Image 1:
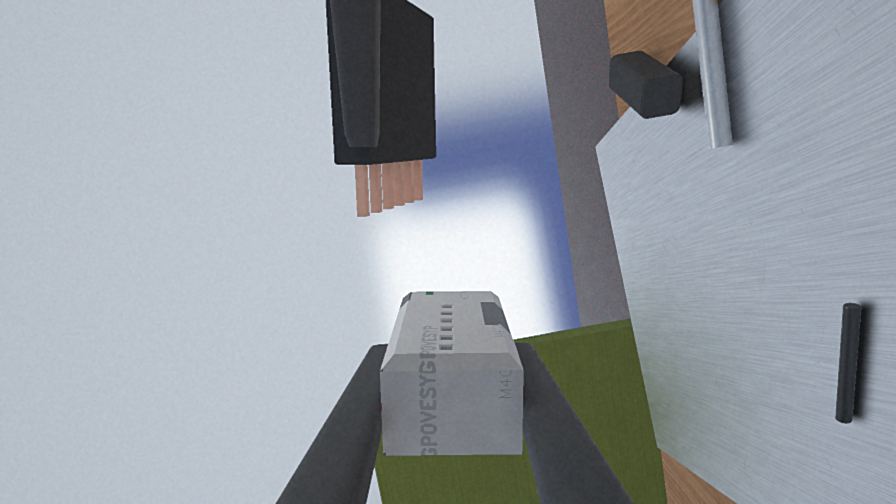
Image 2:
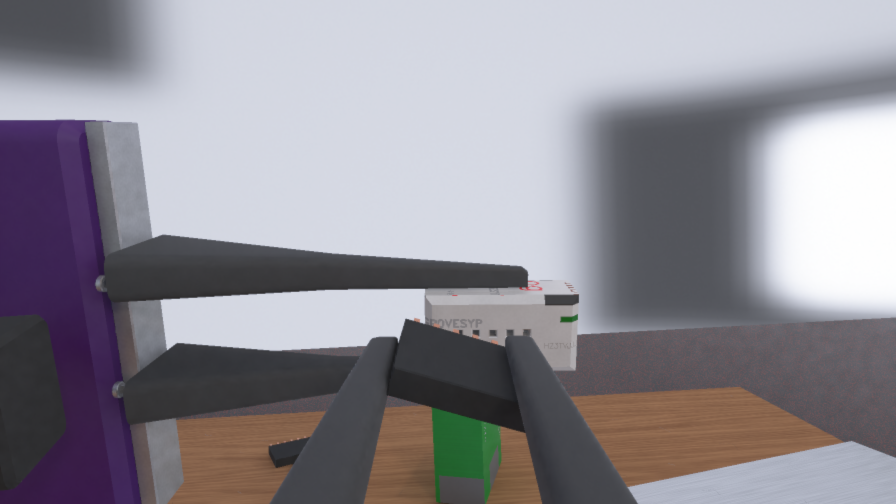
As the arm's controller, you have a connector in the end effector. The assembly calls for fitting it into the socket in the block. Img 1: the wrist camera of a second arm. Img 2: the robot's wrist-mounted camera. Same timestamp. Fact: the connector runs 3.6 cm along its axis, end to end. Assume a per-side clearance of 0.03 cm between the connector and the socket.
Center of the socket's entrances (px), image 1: (446, 324)
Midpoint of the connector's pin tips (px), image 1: (394, 207)
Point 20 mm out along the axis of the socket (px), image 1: (445, 226)
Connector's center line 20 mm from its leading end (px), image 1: (390, 93)
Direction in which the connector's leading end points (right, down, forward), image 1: [0.02, 0.98, 0.20]
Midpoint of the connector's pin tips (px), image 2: (465, 334)
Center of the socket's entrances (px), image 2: (484, 333)
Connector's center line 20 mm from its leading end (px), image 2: (467, 368)
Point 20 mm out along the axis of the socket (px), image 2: (489, 361)
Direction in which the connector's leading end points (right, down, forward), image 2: [0.00, -0.22, 0.98]
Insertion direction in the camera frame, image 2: [0.00, -0.22, 0.98]
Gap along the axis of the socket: 2.47 cm
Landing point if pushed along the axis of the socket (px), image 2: (462, 304)
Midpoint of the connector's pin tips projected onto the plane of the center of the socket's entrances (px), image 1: (398, 336)

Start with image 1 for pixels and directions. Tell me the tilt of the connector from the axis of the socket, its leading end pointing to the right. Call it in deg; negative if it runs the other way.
0

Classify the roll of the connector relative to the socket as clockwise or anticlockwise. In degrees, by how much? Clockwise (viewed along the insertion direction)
Clockwise, 17 degrees

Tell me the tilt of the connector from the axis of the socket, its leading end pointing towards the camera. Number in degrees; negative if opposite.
0

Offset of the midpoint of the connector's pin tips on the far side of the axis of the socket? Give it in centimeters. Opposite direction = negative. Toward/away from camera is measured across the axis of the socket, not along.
-0.61

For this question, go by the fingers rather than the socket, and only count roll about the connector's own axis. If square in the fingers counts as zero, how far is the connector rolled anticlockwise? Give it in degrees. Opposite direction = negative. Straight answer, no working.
-17

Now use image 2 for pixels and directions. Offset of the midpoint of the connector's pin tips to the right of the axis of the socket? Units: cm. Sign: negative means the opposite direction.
-0.54

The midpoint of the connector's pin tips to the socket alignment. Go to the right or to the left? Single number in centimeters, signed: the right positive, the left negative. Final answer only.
0.54
